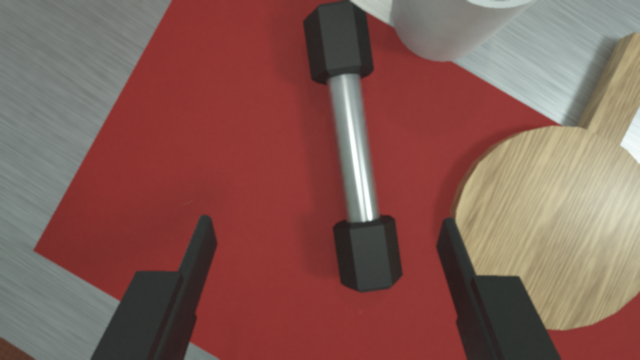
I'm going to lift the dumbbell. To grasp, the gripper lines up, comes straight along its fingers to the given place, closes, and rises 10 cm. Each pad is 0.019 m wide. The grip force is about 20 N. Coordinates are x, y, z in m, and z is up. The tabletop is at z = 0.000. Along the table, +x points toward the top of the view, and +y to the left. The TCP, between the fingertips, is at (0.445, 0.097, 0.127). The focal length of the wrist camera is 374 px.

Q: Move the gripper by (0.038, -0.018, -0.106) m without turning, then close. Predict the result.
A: It's held firmly, and lifts cleanly.

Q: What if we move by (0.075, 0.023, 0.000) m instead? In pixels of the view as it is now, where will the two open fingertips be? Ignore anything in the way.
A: (161, 52) and (385, 52)

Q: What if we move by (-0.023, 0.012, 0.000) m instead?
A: (188, 282) and (409, 285)

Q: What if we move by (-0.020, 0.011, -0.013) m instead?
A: (200, 266) and (405, 269)

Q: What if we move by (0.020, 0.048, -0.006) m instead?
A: (112, 182) and (326, 184)

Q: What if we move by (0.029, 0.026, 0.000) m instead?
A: (154, 162) and (376, 164)

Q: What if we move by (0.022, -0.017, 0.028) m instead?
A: (239, 179) and (512, 182)

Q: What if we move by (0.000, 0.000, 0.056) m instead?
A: (156, 261) and (498, 266)

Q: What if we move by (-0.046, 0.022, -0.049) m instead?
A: (203, 295) and (372, 298)
